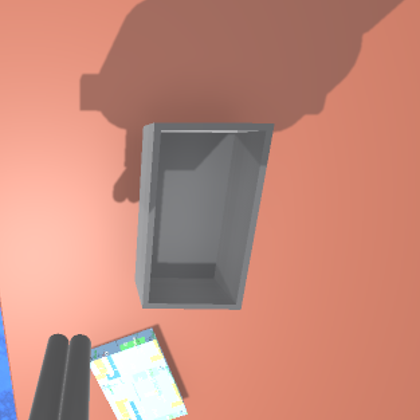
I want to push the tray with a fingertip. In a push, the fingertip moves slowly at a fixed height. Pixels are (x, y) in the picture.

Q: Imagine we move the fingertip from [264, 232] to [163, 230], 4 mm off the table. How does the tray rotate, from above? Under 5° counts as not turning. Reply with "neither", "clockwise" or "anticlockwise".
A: clockwise
